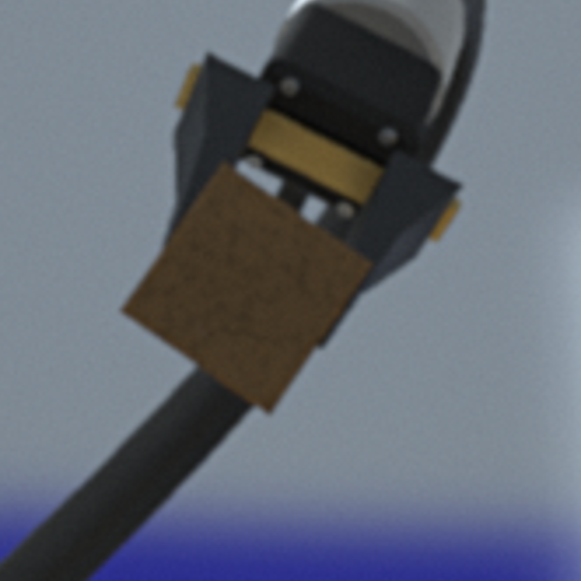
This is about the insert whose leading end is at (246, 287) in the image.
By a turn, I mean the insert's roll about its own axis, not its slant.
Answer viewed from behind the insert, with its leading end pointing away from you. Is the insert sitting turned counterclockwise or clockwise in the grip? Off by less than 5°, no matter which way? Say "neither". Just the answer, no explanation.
counterclockwise
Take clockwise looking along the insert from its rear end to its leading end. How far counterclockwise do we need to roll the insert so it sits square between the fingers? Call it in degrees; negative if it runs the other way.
-7
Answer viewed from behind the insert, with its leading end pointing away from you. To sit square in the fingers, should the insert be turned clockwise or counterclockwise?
clockwise
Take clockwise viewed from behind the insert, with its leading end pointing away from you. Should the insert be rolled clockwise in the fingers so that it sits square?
yes
